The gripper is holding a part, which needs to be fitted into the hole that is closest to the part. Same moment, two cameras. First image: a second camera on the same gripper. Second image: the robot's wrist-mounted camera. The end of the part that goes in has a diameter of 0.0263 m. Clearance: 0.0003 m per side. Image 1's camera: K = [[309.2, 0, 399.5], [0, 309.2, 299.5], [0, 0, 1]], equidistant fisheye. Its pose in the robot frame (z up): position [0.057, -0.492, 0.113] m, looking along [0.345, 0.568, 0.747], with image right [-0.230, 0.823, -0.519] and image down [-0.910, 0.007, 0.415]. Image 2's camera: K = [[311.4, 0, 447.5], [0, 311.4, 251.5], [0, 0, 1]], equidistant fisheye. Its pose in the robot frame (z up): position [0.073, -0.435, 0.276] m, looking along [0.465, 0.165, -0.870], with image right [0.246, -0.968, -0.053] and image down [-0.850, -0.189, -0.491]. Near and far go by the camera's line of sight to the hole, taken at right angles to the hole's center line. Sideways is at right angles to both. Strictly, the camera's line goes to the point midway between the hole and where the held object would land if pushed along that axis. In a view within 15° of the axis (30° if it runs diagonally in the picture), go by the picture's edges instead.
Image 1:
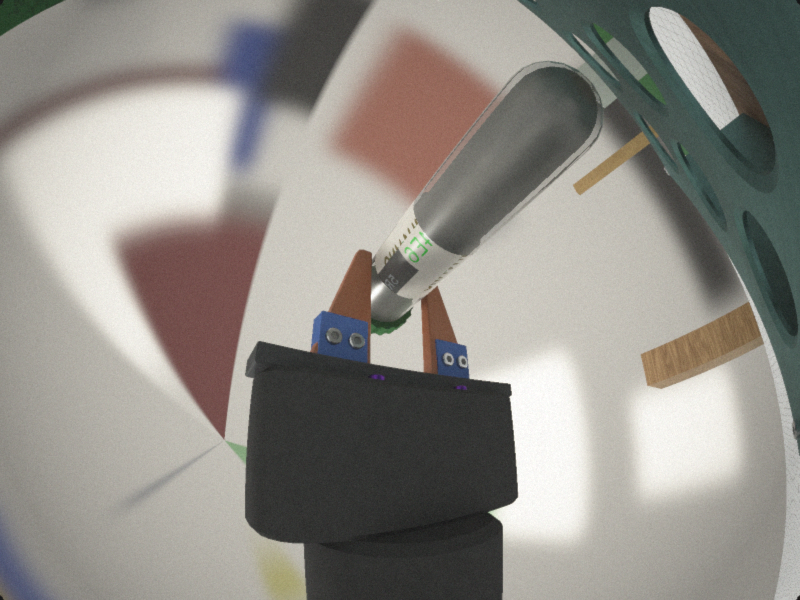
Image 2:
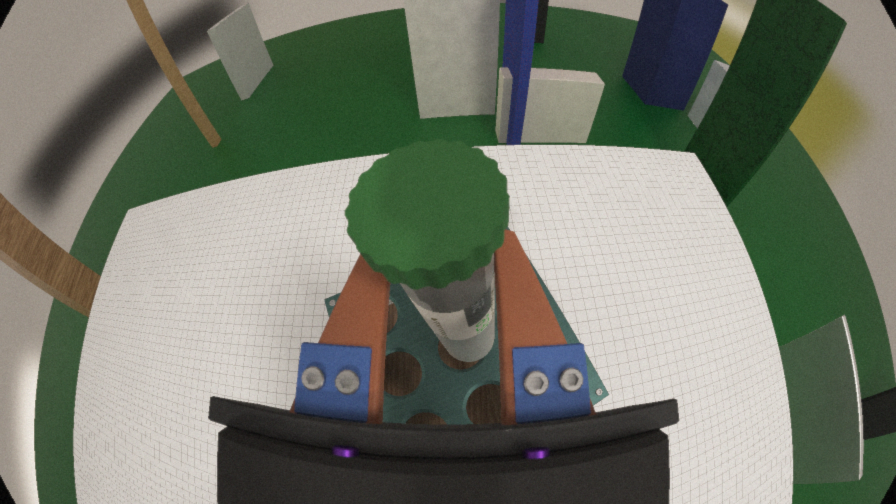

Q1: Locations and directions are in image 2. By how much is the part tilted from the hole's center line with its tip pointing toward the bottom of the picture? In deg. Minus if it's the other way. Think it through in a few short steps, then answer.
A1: Tip at [470, 342]
50 mm back along its center line: [461, 314]
If it were straight, that would be at [472, 314]
The difference has a component of 0.2 px toward the top of the picture
At about 2.36 px/mm, that's 0.2 / 2.36 = 0.1 mm
Its tail end leans asin(0.1 / 50) = 0° that way
Final answer: 0
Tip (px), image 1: [585, 76]
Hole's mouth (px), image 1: [626, 67]
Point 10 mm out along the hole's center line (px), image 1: [599, 89]
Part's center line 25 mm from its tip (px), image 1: [523, 141]
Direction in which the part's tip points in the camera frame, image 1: [0.44, -0.43, -0.79]
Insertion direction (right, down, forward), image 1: [0.52, -0.41, -0.75]
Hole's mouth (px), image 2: [460, 346]
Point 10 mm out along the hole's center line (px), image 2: [460, 342]
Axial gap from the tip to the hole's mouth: 10.7 mm
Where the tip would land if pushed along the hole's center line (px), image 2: [470, 346]
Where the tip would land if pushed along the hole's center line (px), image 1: [614, 51]
